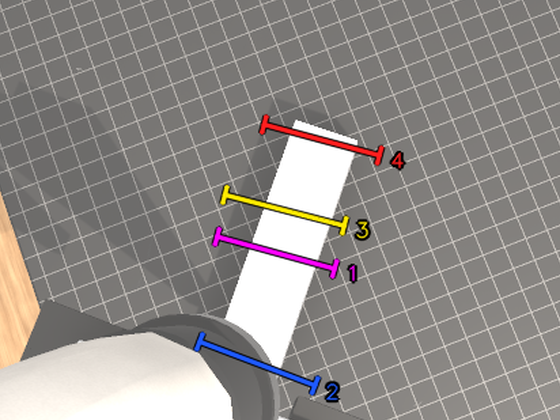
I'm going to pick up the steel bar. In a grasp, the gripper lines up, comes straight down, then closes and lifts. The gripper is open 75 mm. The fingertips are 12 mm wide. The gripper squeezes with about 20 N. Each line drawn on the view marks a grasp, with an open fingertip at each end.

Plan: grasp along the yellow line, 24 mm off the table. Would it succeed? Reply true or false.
false
